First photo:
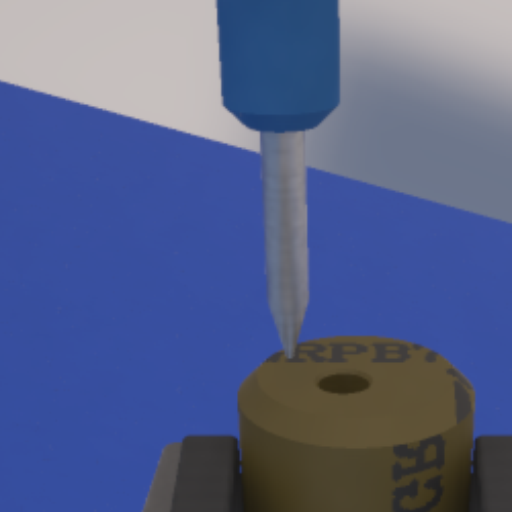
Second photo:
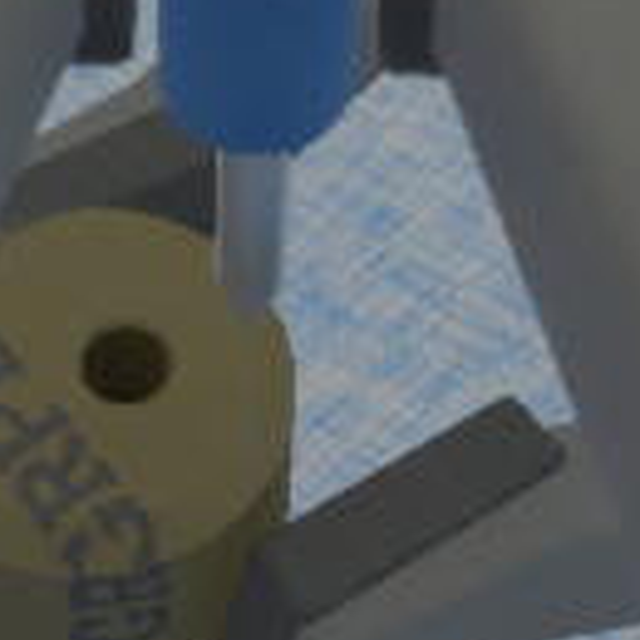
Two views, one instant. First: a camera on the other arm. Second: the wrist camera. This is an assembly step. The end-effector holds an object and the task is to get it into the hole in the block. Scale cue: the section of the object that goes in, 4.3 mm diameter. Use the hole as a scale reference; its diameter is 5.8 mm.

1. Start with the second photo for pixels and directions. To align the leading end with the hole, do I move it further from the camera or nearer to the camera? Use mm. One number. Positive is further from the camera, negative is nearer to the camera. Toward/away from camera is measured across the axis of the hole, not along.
1.0

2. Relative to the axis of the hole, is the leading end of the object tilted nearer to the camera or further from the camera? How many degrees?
Further, 0.2°

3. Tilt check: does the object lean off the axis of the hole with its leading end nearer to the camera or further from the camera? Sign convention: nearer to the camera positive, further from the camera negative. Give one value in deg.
-0.2
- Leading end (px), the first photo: (289, 357)
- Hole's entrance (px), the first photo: (343, 381)
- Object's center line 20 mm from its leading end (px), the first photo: (283, 166)
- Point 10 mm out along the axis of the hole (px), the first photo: (343, 296)
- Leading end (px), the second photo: (248, 329)
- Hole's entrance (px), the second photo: (125, 361)
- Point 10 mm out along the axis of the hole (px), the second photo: (123, 272)
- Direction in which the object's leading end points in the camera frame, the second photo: [-0.02, 0.72, 0.69]
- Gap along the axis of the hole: 5.3 mm
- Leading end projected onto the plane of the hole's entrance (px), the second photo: (246, 375)
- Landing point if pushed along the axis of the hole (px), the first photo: (291, 402)
